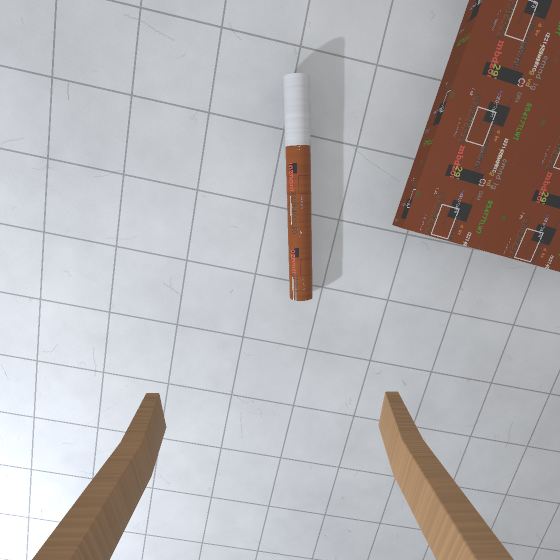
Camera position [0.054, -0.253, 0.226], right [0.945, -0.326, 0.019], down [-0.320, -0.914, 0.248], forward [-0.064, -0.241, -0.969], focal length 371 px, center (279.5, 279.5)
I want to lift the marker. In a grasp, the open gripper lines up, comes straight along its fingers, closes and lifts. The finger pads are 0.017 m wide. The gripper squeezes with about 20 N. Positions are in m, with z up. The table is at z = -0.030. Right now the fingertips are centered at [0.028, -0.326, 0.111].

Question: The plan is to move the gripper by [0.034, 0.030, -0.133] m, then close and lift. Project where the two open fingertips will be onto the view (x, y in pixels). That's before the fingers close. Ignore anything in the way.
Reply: [248, 242] and [362, 242]

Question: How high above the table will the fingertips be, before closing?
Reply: 0.007 m

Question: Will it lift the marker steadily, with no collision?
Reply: Yes.
